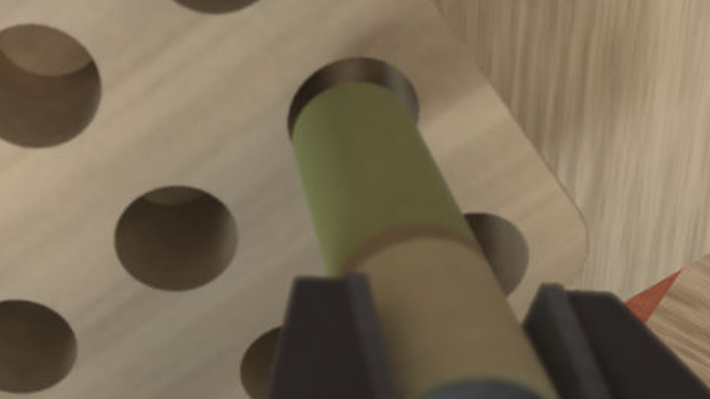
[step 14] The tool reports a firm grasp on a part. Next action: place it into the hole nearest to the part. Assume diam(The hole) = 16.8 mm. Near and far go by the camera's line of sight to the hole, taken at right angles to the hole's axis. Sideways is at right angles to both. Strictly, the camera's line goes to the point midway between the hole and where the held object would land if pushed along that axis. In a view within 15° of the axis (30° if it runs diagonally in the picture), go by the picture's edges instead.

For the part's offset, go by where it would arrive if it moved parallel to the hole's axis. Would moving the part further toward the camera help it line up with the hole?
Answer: No
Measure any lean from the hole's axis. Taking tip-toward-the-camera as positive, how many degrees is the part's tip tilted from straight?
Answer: 2 degrees
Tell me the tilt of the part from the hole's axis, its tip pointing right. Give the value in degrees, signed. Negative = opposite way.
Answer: 1
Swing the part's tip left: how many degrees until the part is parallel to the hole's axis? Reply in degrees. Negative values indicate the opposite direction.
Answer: 1
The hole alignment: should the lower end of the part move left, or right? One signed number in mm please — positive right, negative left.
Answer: 1.0
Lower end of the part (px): (351, 135)
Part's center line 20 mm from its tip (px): (387, 227)
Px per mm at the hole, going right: 8.0
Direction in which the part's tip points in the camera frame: [-0.02, -0.49, 0.87]
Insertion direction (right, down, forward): [-0.02, -0.46, 0.89]
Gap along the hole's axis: 8.1 mm
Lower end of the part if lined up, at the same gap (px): (366, 147)
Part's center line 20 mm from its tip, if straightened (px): (389, 222)
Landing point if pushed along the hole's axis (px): (339, 107)
